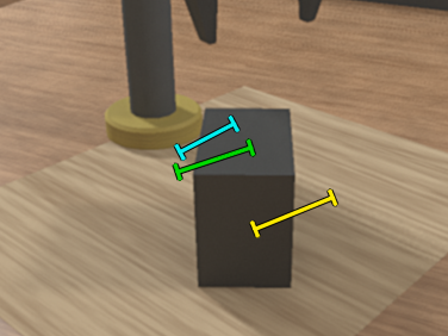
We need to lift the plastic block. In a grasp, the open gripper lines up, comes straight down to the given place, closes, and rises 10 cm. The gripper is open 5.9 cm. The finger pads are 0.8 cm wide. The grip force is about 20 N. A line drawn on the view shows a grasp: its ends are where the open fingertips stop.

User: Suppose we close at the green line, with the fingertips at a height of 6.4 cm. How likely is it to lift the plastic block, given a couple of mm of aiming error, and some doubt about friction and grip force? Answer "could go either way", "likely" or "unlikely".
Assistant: unlikely
